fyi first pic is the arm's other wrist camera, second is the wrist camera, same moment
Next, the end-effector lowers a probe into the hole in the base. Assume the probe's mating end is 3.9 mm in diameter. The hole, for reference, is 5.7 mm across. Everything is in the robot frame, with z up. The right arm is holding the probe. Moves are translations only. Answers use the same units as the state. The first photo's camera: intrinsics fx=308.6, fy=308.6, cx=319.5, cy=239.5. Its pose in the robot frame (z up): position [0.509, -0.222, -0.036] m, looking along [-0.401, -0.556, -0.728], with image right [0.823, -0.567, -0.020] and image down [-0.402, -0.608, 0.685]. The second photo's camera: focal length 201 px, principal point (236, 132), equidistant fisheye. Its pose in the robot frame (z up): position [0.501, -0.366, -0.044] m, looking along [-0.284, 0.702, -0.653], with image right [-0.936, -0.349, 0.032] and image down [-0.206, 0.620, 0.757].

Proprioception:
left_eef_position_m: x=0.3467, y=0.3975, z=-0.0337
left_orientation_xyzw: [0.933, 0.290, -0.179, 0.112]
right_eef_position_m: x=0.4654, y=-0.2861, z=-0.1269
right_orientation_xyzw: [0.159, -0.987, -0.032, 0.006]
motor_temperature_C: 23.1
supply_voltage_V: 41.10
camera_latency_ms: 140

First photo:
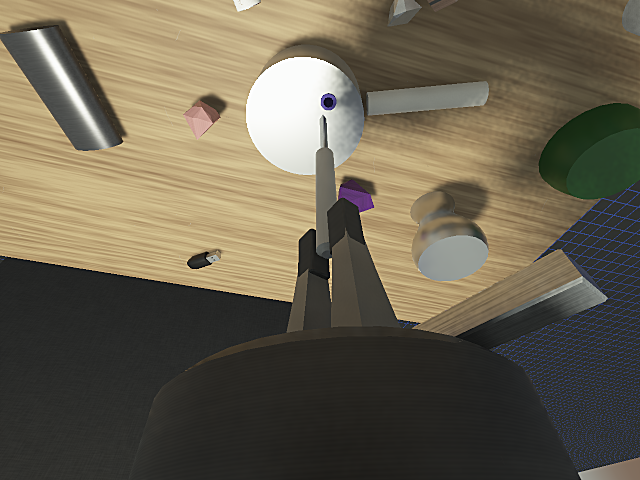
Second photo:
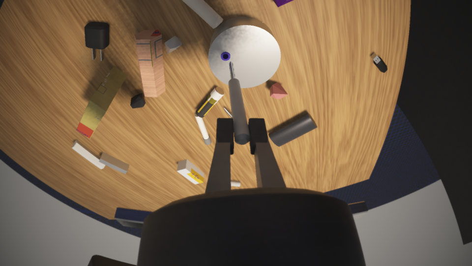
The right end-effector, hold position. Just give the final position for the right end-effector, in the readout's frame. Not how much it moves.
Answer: x=0.4654, y=-0.2861, z=-0.1269
